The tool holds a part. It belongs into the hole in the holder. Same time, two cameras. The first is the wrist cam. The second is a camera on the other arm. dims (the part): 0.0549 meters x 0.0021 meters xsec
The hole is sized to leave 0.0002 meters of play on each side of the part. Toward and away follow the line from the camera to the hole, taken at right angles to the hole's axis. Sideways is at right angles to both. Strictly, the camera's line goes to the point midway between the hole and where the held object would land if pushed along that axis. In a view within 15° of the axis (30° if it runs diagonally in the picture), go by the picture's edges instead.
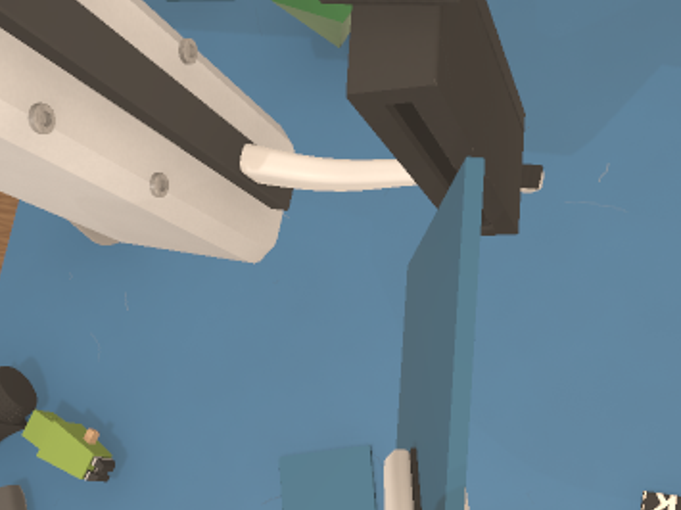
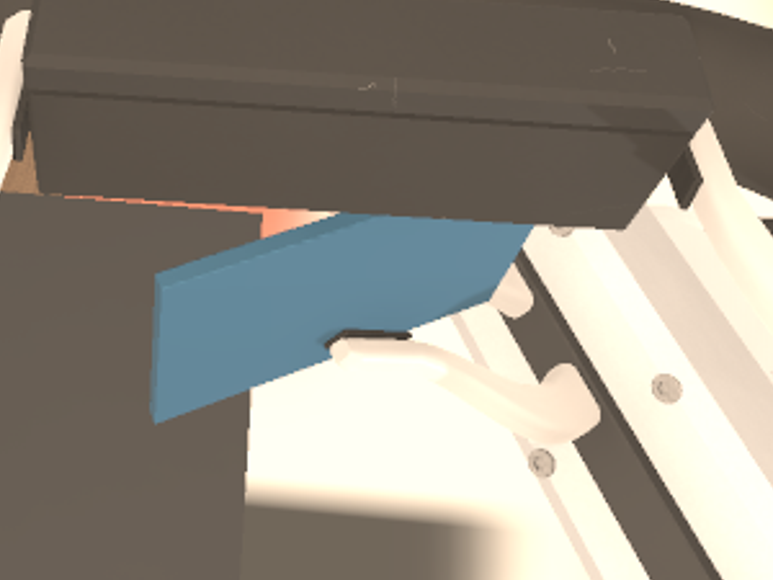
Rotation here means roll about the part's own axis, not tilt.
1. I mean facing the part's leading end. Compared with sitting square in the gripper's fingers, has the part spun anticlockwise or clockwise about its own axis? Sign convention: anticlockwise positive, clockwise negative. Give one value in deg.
0
